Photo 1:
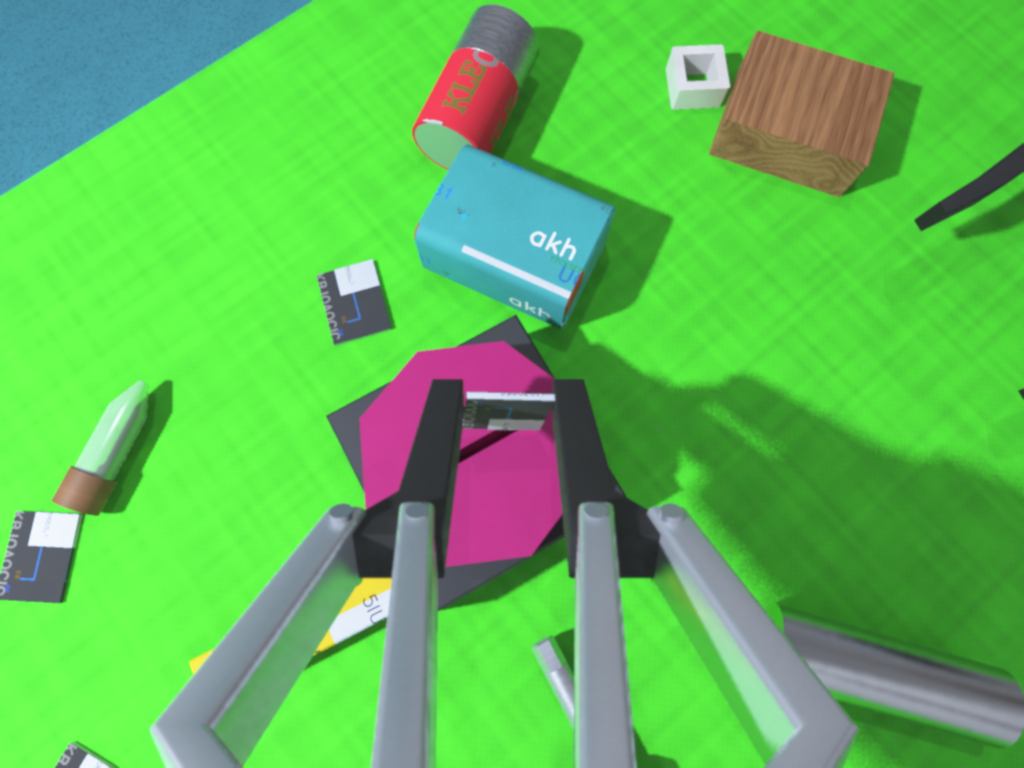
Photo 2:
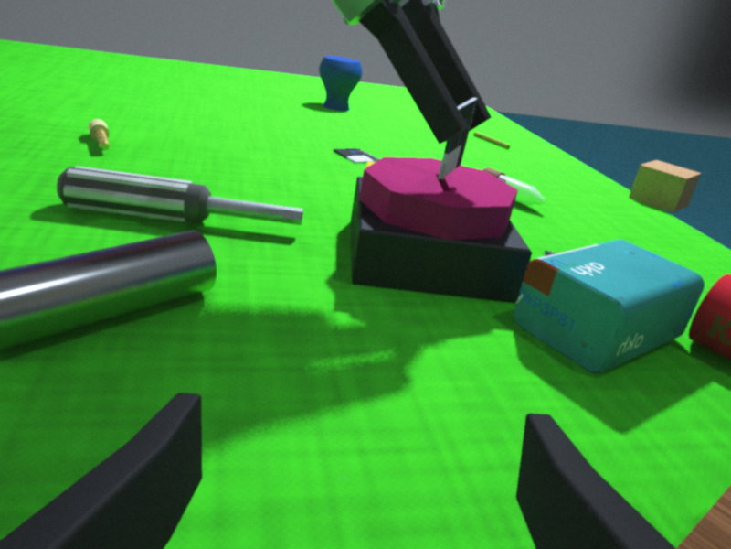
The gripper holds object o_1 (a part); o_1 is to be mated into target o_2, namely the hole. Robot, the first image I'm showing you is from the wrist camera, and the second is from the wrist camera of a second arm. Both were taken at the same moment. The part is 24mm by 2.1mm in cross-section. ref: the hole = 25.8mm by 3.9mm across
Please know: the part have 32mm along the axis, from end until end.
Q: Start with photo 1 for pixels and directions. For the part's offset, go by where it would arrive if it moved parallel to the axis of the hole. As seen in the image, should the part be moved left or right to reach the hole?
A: Left
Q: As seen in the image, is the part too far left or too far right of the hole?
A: Too far right
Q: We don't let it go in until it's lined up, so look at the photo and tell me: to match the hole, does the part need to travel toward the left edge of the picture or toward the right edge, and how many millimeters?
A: Toward the left edge, 5.4 mm
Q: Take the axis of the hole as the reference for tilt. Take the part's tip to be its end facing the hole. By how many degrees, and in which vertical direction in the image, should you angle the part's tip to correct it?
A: 3° up
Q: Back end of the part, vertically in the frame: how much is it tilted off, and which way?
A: 3°, up
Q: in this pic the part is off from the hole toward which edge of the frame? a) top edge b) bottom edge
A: a
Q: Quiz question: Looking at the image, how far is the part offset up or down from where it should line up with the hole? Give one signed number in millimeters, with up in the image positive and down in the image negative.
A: +3.7 mm
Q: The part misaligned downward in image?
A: No
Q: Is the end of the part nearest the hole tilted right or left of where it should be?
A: left
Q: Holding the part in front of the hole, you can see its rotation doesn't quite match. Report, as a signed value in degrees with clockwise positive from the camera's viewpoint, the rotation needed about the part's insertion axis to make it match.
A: -30 degrees
